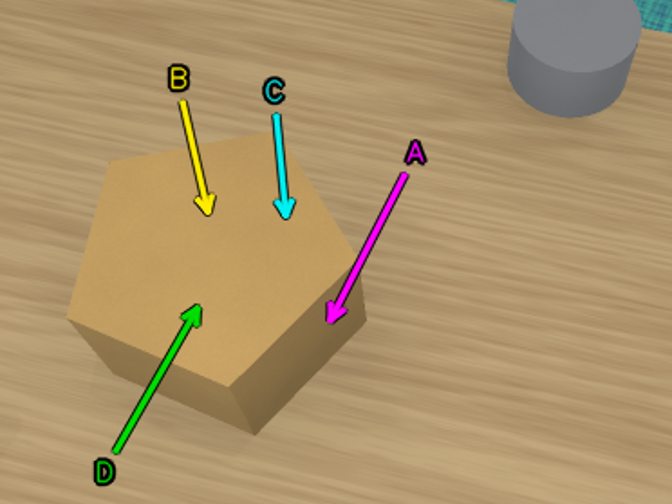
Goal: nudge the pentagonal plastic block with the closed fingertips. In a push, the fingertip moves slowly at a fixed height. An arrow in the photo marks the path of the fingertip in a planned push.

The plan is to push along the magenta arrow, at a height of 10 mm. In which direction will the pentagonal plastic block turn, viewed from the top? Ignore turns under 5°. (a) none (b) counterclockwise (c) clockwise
c
